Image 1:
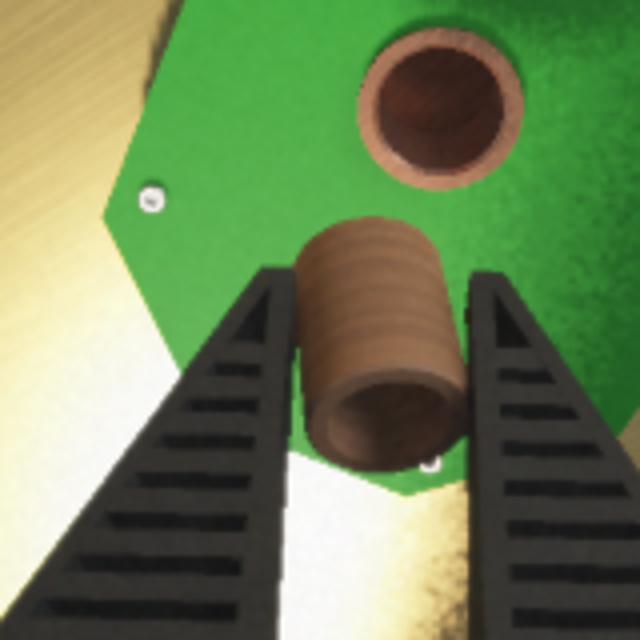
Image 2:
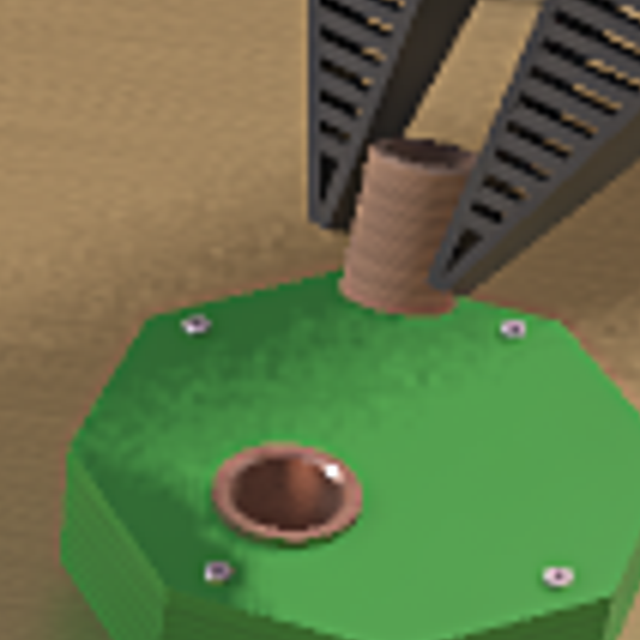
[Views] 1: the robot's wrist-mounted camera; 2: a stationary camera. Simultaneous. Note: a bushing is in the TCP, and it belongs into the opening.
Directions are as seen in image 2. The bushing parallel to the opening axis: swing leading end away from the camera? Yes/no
Yes
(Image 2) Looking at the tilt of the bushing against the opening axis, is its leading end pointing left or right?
Left
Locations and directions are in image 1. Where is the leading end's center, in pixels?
(366, 274)
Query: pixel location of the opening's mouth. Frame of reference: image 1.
(440, 111)
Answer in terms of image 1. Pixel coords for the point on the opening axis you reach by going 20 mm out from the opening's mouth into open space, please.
(446, 157)
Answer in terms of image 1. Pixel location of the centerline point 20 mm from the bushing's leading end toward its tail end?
(387, 408)
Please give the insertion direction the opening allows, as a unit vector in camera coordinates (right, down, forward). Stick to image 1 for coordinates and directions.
[0.01, -0.44, 0.90]
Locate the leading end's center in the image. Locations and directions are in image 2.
(397, 296)
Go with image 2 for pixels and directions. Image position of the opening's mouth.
(287, 490)
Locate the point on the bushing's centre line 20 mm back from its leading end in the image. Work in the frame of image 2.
(426, 167)
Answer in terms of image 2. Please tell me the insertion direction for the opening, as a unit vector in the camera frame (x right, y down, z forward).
[0.03, 0.68, 0.73]
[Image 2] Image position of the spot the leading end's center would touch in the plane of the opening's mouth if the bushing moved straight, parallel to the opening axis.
(365, 495)
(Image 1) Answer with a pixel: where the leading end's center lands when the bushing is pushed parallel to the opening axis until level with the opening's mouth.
(372, 162)
